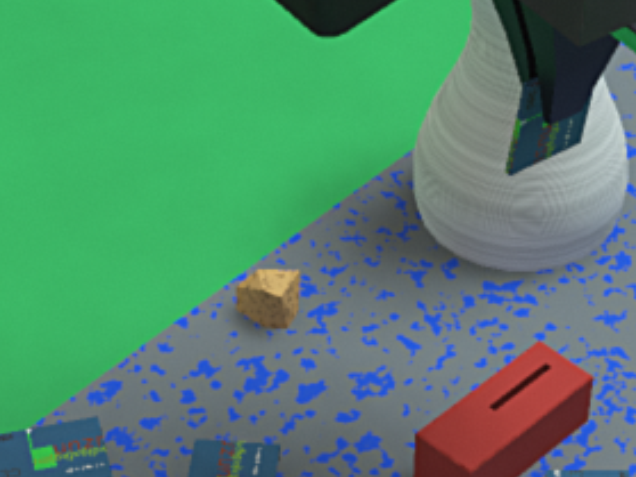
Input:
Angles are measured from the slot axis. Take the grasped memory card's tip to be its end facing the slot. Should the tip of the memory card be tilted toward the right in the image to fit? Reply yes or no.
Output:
yes
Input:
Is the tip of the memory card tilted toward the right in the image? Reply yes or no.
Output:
no
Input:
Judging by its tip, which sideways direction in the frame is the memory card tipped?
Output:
Left
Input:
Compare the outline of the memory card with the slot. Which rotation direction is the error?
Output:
Clockwise
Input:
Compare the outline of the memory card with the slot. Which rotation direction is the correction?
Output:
Counterclockwise
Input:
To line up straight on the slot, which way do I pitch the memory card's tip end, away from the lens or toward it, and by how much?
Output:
Toward the lens, 5°
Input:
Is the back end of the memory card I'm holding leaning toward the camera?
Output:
Yes.
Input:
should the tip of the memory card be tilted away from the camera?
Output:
no
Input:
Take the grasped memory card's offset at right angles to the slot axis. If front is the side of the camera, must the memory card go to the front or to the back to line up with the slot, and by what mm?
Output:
To the front, 4.7 mm.
